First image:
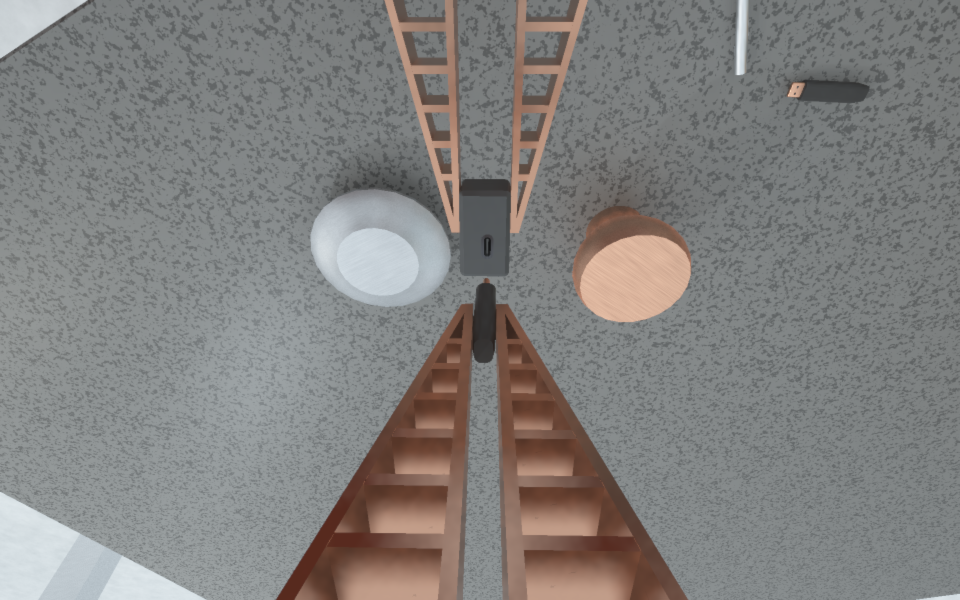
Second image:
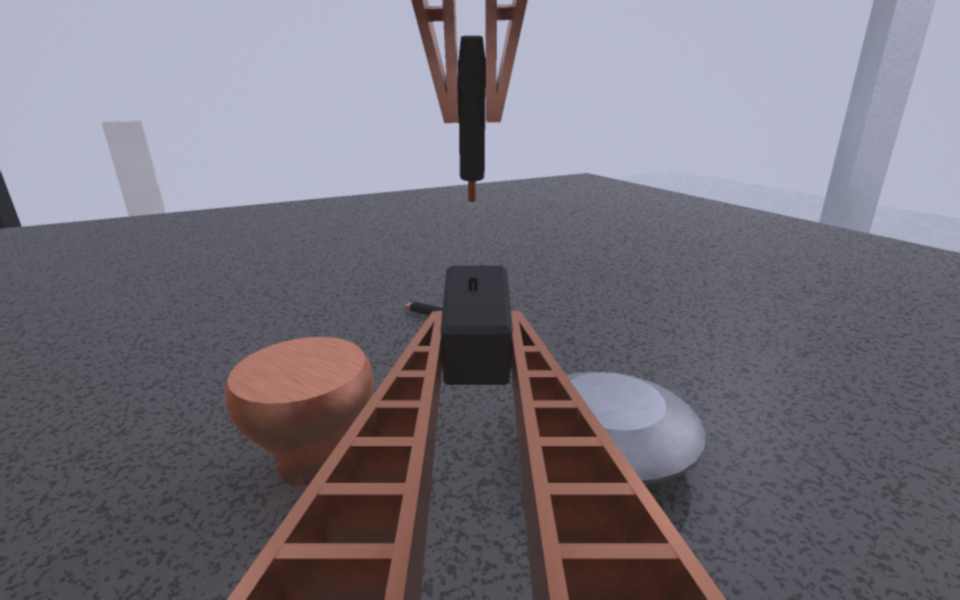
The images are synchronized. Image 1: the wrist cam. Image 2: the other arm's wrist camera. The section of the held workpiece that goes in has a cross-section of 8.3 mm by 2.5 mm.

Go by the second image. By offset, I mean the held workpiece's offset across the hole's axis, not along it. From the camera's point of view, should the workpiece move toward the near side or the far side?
Toward the near side.

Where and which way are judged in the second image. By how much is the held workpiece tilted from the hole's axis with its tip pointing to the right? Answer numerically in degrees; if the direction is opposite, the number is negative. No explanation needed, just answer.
0

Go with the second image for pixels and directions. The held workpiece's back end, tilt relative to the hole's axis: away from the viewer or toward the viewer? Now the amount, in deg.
Away, 1 deg

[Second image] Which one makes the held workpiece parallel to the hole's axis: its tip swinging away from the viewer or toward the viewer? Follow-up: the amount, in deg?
Away, 1 deg
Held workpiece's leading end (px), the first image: [486, 287]
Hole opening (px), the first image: [487, 246]
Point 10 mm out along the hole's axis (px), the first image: [486, 255]
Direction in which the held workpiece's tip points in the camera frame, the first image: [0.04, -0.47, 0.88]
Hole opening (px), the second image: [473, 284]
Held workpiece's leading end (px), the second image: [472, 197]
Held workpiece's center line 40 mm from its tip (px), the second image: [471, 53]
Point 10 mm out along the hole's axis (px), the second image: [473, 258]
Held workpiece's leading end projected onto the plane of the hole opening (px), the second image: [472, 275]
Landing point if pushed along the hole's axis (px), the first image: [487, 259]
